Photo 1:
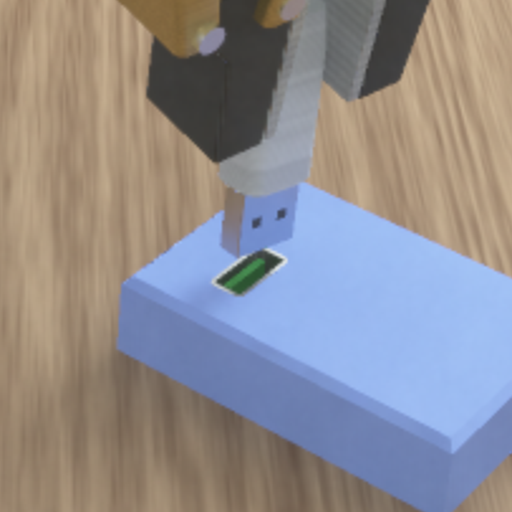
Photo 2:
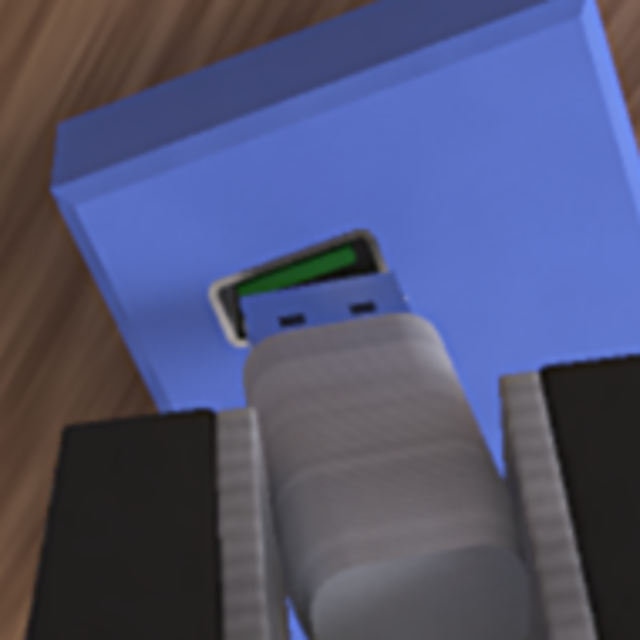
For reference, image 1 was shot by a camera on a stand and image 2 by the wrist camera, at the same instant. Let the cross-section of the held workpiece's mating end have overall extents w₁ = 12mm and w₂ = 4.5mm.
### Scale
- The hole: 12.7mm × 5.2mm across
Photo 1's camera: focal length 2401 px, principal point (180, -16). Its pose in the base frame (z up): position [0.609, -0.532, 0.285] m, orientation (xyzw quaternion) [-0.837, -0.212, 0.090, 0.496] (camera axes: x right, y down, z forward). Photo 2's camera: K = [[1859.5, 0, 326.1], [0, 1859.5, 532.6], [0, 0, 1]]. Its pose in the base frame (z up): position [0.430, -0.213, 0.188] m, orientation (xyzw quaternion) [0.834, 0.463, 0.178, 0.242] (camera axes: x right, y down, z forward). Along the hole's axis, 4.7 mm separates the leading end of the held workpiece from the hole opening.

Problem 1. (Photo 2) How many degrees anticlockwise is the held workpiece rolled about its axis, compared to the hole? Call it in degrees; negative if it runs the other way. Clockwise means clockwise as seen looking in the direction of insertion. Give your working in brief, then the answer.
Across its tip, its midline runs from (243, 322) to (397, 296)
Matched to the hole, that would run from (248, 338) to (393, 280)
So it's rolled about 13° clockwise
So: -13

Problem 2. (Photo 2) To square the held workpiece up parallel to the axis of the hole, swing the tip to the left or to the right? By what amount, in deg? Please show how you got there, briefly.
Tip at (320, 309)
30 mm back along its center line: (386, 509)
If it were straight, that would be at (354, 531)
The difference has a component of 35.1 px to the right
At about 15.79 px/mm, that's 35.1 / 15.79 = 2.2 mm
Its rear end leans asin(2.2 / 30) = 4° that way, so its tip points to the left
So: 4° right

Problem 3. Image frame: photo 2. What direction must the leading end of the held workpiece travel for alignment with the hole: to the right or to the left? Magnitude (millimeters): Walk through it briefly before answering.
Tip at (320, 309), hole at (300, 288)
Gap along the axis ≈ 4.7 mm
Pushed straight in, it lands at (316, 281)
Its miss has a component of 16.3 px to the right
Scale that way ≈ 12.68 px/mm
Offset = 16.3 / 12.68 = 1.3 mm
So: 1.3 mm left

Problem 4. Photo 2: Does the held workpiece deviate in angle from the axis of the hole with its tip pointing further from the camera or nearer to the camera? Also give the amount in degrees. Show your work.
Tip at (320, 309)
30 mm back along its center line: (386, 509)
If it were straight, that would be at (354, 531)
The difference has a component of 15.8 px nearer to the camera
At about 12.97 px/mm, that's 15.8 / 12.97 = 1.2 mm
Its rear end leans asin(1.2 / 30) = 2° that way, so its tip points further from the camera
So: 2° further

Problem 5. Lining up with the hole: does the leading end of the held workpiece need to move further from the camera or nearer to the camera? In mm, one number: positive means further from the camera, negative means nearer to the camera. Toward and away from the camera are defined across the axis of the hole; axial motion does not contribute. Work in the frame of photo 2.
0.5

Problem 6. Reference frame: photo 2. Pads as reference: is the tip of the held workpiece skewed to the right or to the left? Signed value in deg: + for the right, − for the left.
-6
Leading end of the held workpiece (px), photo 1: (256, 243)
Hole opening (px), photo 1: (249, 271)
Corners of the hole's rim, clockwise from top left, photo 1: (213, 282), (259, 247), (285, 259), (239, 295)
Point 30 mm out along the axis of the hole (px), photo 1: (264, 112)
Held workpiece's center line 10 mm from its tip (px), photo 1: (262, 188)
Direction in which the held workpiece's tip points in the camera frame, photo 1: [-0.09, 0.90, 0.42]
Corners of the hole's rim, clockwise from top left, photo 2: (214, 288), (365, 233), (386, 288), (238, 342)
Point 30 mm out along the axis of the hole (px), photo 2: (329, 499)
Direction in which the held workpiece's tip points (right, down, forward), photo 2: [-0.14, -0.52, 0.84]
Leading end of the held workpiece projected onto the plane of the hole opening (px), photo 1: (253, 266)

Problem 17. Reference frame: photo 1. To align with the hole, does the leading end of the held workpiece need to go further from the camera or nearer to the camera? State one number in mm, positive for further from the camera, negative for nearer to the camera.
-1.2

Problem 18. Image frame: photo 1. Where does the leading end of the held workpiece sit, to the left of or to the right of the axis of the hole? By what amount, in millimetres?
0.6 mm right
